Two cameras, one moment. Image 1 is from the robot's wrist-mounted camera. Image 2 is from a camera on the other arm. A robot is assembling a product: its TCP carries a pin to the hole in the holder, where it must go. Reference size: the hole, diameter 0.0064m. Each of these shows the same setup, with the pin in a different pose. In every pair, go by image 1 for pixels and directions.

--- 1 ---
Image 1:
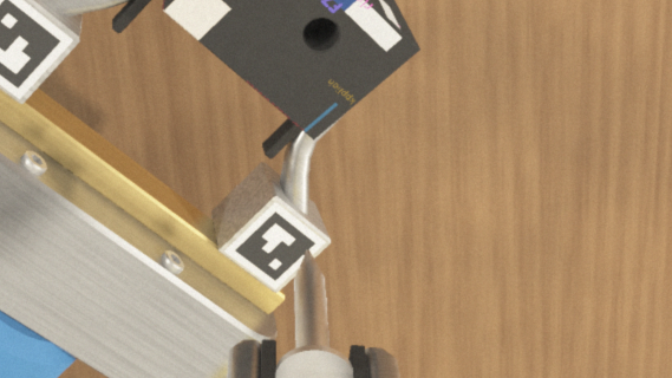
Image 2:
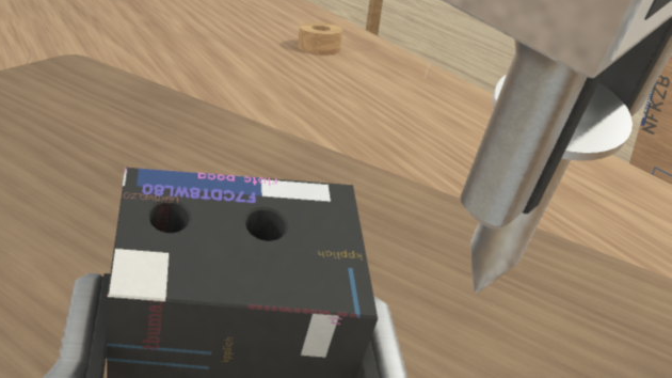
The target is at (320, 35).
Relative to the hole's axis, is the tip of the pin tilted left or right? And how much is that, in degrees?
right, 4°
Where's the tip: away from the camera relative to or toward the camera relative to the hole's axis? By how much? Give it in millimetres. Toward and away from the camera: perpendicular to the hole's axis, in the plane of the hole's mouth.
away, 30.5 mm
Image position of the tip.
(308, 251)
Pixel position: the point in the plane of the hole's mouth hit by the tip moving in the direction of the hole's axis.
(297, 186)

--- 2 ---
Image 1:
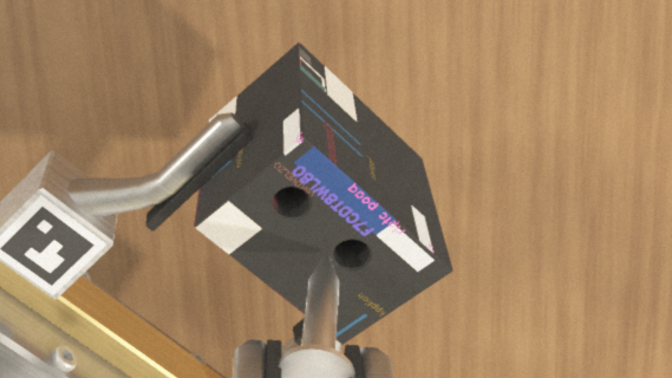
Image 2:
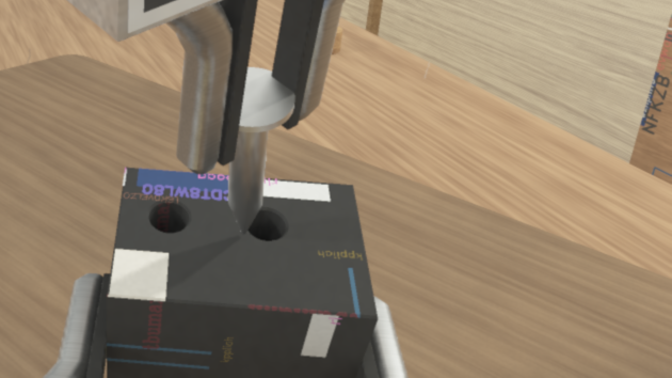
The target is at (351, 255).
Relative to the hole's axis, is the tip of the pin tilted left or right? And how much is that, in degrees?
right, 6°
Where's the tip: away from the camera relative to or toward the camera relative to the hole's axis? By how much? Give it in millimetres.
toward, 1.3 mm
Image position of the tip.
(326, 253)
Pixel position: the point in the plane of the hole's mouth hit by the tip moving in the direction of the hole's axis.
(326, 251)

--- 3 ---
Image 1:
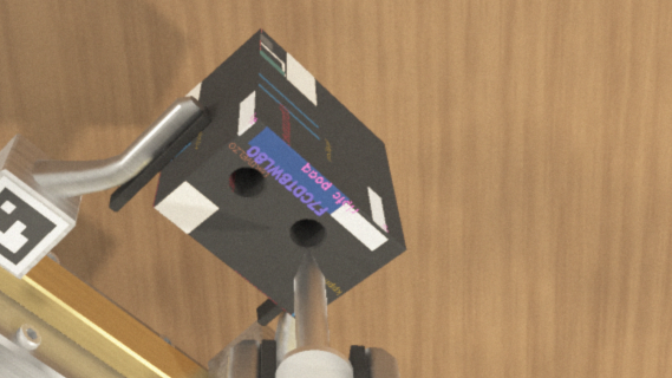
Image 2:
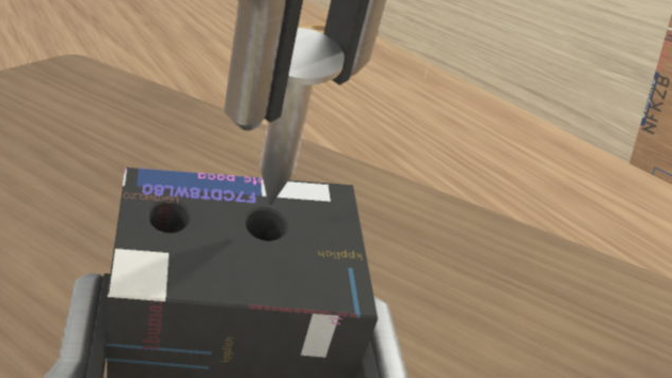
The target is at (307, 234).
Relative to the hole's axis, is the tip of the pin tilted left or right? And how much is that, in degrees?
0°
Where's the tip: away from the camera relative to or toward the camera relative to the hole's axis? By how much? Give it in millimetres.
0.0 mm
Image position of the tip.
(308, 251)
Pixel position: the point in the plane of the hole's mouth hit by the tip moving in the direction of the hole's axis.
(307, 234)

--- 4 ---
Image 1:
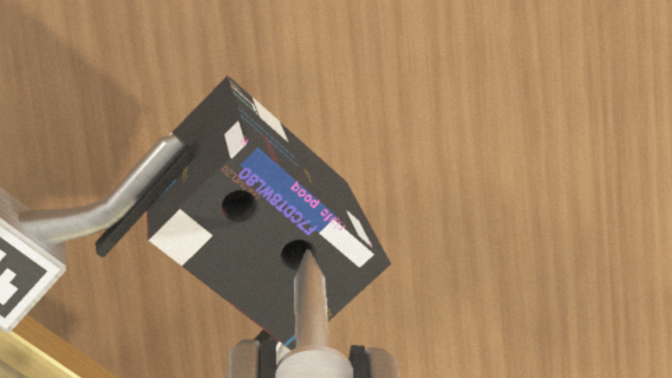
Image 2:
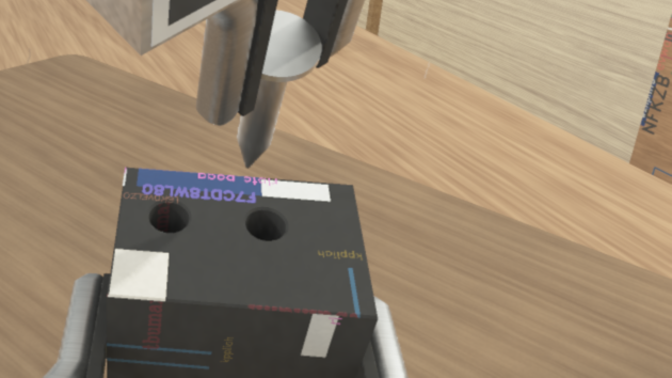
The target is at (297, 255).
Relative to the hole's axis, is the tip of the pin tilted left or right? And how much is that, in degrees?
right, 11°
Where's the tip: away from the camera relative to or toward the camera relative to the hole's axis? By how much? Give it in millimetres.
toward, 5.2 mm
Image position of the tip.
(308, 251)
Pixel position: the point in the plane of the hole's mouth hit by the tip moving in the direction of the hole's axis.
(299, 229)
